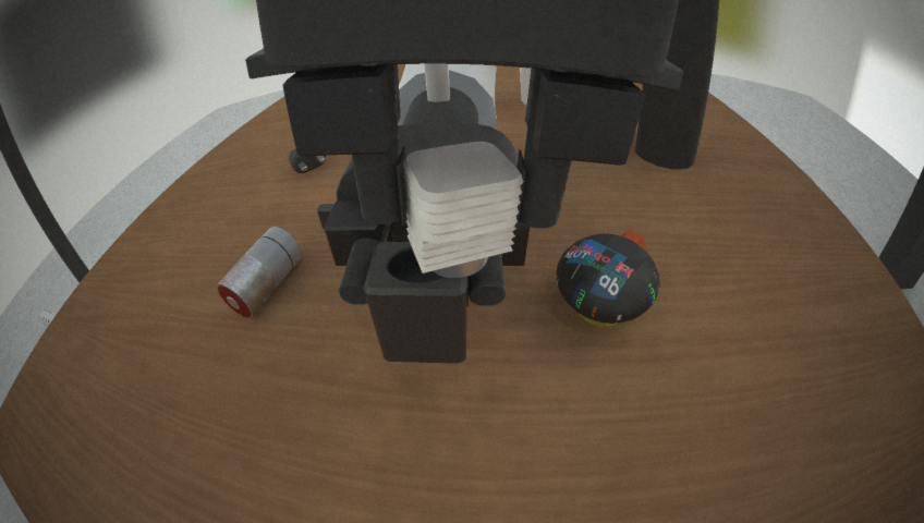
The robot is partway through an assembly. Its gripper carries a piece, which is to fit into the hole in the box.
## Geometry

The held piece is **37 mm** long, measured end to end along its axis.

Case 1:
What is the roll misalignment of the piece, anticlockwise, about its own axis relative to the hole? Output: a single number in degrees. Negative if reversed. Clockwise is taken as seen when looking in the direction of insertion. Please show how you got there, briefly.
Across its leading end, its midline runs from [432, 268] to [484, 255]
Matched to the hole, that would run from [431, 261] to [486, 262]
So it's rolled about 21° anticlockwise
Final answer: 21
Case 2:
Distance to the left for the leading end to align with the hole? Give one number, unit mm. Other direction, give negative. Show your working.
Leading end at [458, 261], hole at [420, 263]
Gap along the axis ≈ 0.6 mm
Pushed straight in, it lands at [458, 263]
Its miss has a component of 38.2 px to the right
Scale that way ≈ 2.97 px/mm
Offset = 38.2 / 2.97 = 12.9 mm
Final answer: 12.9
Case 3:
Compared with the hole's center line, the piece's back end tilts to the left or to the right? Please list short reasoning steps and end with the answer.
Leading end at [458, 261]
30 mm back along its center line: [460, 186]
If it were straight, that would be at [457, 183]
The difference has a component of 2.9 px to the right
At about 3.52 px/mm, that's 2.9 / 3.52 = 0.8 mm
Its back end leans asin(0.8 / 30) = 2° that way, so its leading end points to the left
Final answer: right
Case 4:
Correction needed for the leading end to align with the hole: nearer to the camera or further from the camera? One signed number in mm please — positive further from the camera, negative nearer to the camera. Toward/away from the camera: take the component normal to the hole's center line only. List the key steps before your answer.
Leading end at [458, 261], hole at [420, 263]
Gap along the axis ≈ 0.6 mm
Pushed straight in, it lands at [458, 263]
Its miss has a component of 2.7 px nearer to the camera
Scale that way ≈ 1.98 px/mm
Offset = 2.7 / 1.98 = 1.4 mm
Final answer: 1.4
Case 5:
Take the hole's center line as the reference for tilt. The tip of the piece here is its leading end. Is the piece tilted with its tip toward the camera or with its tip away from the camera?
It's tilted 4° with its tip away from the camera.
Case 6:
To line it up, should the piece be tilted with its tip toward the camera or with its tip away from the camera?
Tilt it 4° with its tip toward the camera.
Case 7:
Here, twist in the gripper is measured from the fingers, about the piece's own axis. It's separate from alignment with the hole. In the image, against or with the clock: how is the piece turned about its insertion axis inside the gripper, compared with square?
against the clock
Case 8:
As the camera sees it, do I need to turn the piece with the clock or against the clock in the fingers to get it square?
with
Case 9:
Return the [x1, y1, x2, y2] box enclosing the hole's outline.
[387, 246, 453, 281]
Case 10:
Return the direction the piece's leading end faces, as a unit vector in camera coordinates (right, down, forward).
[-0.03, 0.71, 0.71]
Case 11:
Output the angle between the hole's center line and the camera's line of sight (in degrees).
49°
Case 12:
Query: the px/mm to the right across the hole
2.9
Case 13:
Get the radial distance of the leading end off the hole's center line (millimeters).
12.9 mm
